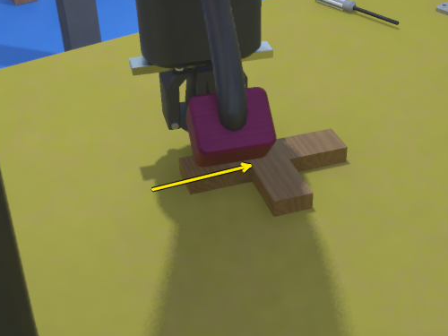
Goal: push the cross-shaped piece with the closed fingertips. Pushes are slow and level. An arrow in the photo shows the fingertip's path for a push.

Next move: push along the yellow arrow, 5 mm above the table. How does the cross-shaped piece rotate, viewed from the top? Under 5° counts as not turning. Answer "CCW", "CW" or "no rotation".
no rotation
